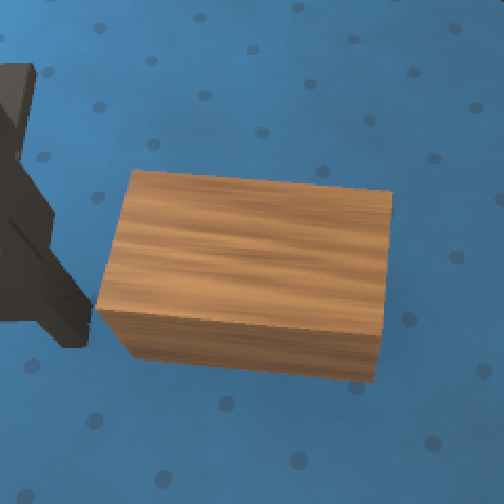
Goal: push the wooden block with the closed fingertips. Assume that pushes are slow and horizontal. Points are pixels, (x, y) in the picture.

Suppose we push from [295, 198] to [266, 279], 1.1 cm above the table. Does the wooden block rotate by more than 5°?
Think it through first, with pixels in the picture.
In the picture, it goes mostly down.
The center of mass is at [256, 279]. Projected to the push's height, it's at [260, 296].
The push's line passes through the center of mass.
Pushing down, through the center of mass, slides it with almost no turn.
Answer: No
